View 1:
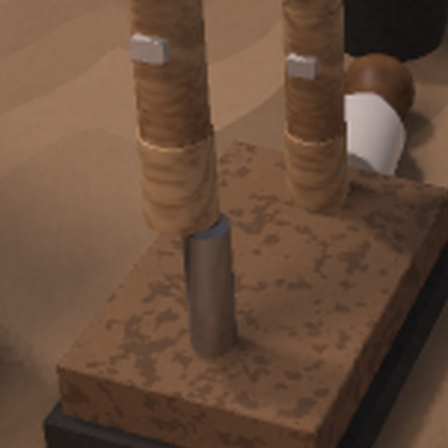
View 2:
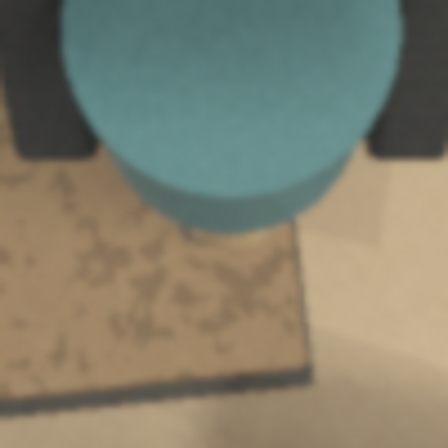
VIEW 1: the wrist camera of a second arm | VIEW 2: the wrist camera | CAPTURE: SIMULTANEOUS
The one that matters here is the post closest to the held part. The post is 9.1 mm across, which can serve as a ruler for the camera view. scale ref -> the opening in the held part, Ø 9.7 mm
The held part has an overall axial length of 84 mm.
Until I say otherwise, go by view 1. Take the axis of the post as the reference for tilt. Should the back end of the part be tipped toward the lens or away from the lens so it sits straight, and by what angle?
Toward the lens, 6°
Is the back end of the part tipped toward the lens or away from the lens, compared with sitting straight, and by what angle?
Away from the lens, 6°
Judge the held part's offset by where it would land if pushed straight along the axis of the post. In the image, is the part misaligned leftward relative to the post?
Yes
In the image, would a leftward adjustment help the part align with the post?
No
